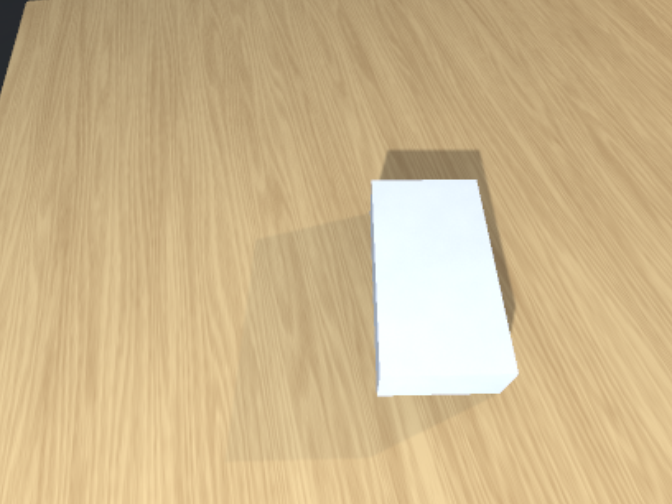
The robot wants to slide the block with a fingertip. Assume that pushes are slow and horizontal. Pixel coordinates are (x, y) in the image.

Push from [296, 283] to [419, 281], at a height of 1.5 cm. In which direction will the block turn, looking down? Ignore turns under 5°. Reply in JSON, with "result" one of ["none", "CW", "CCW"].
{"result": "none"}
